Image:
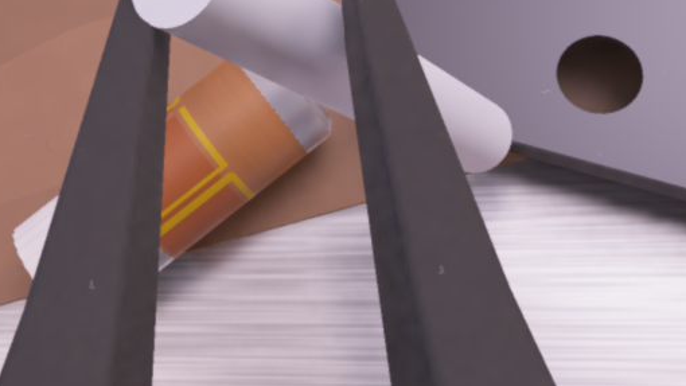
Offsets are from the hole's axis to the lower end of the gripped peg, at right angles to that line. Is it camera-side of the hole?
Yes.

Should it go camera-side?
No.

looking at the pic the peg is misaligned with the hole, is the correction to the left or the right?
to the right

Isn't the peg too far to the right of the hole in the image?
No

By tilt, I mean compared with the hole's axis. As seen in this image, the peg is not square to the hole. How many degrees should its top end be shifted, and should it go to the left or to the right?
21 degrees, to the right
